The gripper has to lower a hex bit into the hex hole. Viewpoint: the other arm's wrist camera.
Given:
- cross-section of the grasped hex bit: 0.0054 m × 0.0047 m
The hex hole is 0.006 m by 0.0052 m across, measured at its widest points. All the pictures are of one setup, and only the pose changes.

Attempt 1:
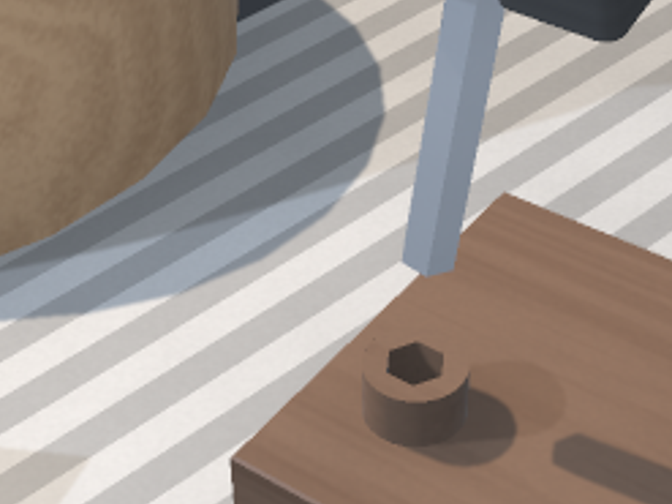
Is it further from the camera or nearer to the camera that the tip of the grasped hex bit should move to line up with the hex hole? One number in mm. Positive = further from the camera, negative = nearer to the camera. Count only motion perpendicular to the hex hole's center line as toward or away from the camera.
-2

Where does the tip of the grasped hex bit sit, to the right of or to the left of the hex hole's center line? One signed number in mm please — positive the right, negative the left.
1

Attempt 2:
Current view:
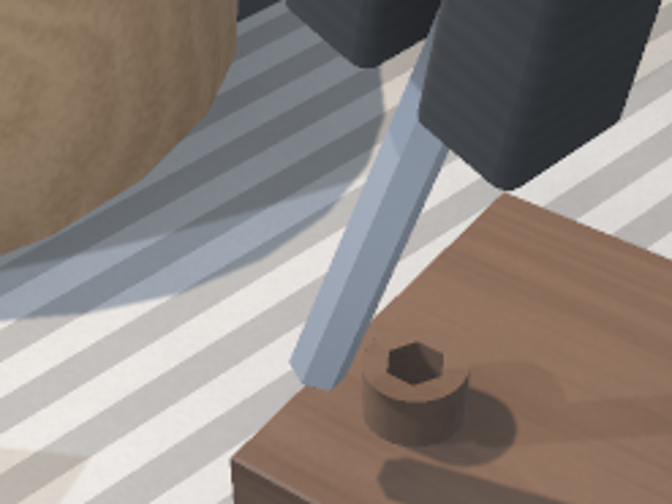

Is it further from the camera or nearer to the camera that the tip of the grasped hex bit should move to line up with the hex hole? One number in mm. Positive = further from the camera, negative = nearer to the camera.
5

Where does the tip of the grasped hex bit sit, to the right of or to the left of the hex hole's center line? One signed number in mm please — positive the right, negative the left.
-9

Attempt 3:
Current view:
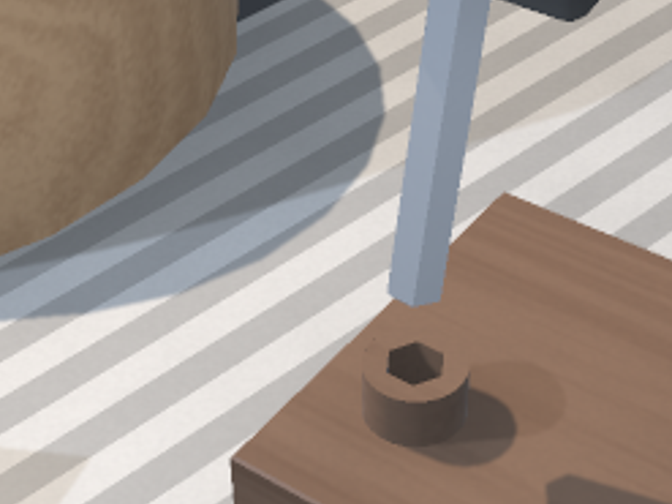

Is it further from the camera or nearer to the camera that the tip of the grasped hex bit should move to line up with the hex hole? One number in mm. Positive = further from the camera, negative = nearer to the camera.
3

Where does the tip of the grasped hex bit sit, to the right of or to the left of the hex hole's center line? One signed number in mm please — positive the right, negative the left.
0
